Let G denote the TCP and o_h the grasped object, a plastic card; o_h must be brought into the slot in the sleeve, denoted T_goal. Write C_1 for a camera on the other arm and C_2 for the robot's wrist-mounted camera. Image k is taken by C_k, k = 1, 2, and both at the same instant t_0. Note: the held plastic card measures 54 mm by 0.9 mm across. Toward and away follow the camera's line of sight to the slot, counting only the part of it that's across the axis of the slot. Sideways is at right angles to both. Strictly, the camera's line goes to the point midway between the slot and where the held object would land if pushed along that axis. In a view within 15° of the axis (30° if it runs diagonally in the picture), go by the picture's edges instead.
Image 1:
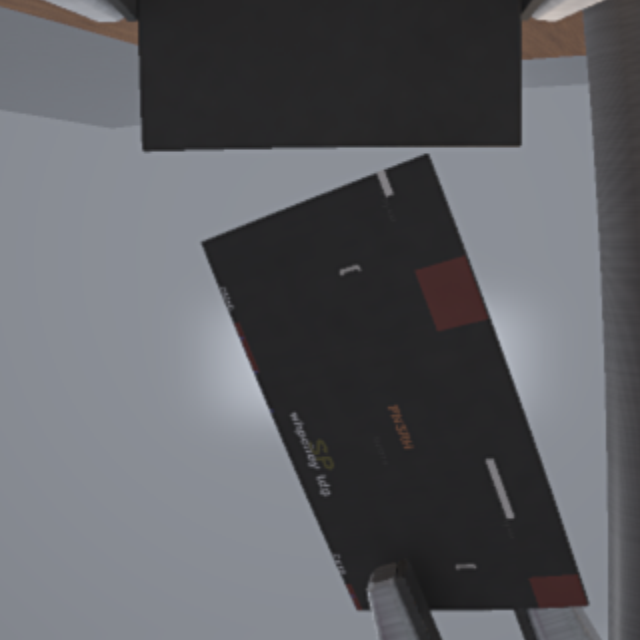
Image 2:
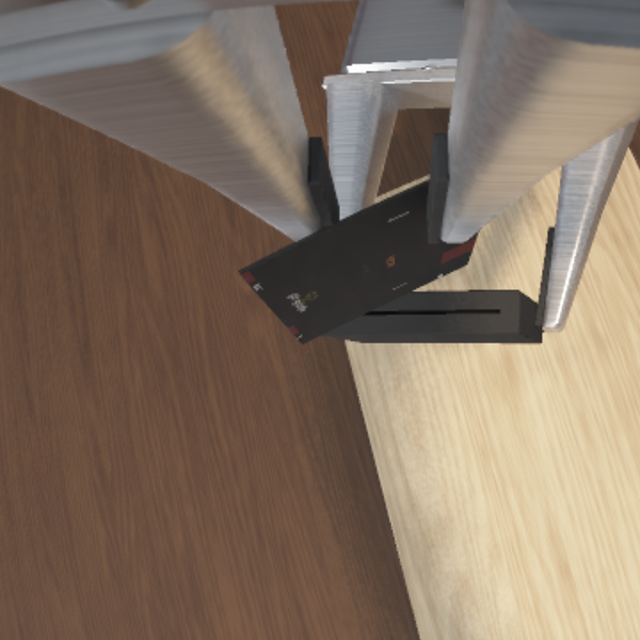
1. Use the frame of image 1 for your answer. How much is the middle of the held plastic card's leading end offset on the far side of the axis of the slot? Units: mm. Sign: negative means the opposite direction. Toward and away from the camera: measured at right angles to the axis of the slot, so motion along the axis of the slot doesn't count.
-1.2

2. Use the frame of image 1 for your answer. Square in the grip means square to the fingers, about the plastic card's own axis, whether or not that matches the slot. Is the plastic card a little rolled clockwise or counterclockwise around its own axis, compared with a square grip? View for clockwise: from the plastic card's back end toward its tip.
counterclockwise

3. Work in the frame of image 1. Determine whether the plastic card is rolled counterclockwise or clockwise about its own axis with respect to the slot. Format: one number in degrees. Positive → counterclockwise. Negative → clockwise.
29

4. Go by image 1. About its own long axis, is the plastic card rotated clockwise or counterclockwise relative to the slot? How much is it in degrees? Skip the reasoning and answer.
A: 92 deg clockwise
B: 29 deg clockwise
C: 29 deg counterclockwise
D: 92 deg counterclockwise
C

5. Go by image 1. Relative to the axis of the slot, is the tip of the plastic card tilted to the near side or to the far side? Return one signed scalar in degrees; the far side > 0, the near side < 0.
8

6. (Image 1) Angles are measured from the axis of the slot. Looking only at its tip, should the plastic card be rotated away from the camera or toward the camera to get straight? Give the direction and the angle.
Toward the camera, 8°

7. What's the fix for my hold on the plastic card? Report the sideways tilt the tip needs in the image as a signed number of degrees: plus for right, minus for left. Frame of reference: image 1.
20°

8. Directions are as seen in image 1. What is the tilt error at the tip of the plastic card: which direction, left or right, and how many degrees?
Left, 20°

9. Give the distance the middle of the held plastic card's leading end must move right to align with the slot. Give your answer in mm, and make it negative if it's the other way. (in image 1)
5.3
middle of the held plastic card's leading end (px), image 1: (301, 201)
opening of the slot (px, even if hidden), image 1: (330, 145)
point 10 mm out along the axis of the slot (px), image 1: (332, 201)
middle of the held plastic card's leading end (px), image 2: (384, 302)
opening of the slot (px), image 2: (412, 312)
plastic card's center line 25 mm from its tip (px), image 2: (382, 283)
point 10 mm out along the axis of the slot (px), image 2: (400, 308)
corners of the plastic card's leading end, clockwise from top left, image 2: (305, 340), (462, 264), (463, 267), (306, 342)
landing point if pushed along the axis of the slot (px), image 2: (396, 306)
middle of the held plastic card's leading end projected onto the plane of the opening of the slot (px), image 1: (300, 146)

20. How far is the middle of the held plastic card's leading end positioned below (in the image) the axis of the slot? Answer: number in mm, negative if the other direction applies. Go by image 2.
-0.2

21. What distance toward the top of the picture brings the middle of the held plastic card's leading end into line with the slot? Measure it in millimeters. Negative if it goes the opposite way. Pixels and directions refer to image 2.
-0.2
